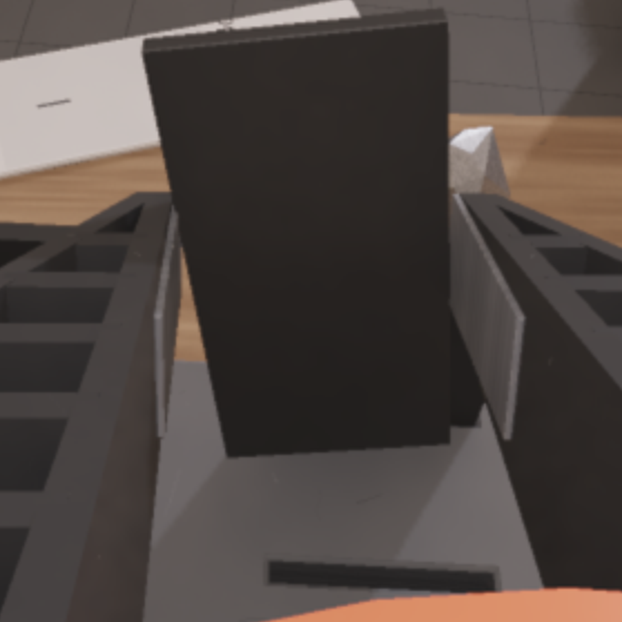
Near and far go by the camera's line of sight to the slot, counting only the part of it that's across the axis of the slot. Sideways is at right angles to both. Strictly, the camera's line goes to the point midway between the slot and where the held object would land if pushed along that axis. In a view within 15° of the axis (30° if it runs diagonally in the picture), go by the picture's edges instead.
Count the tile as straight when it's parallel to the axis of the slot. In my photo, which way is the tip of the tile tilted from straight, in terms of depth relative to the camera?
Toward the camera

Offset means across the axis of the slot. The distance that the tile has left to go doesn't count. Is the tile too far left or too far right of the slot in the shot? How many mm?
Left, 11 mm

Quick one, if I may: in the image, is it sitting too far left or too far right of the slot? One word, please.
left

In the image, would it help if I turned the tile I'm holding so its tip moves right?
No

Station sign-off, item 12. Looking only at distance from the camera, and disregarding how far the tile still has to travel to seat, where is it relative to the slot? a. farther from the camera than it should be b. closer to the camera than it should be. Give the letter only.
a

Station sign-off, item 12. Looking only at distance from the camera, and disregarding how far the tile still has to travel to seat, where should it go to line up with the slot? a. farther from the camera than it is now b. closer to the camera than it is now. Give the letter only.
b
